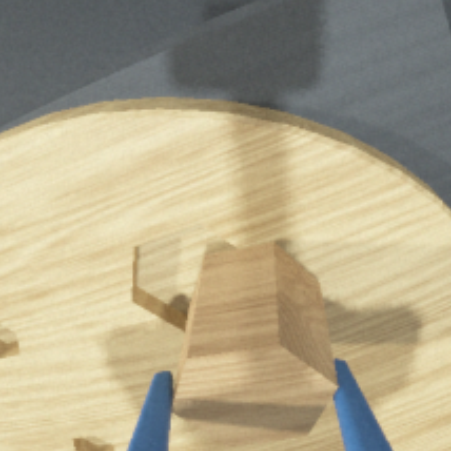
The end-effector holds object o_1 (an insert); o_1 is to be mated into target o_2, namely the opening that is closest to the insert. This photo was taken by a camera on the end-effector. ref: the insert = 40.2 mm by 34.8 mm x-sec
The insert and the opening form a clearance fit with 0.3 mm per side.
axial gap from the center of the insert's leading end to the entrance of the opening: 1.4 mm
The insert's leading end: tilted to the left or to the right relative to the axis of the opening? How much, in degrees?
right, 4°
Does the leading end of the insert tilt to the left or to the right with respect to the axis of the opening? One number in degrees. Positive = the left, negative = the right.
-4
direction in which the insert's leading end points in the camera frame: [0.04, -0.35, 0.93]
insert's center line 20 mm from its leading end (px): (252, 341)
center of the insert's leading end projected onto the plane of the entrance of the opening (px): (253, 293)
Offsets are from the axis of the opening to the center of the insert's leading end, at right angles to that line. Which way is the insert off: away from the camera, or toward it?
away
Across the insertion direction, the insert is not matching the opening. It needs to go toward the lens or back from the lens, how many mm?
Toward the lens, 4.2 mm.
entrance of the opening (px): (192, 282)
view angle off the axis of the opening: 37°
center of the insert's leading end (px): (253, 296)
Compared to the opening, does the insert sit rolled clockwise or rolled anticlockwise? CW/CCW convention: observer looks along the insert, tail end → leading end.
clockwise
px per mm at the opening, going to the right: 3.4
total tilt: 4°
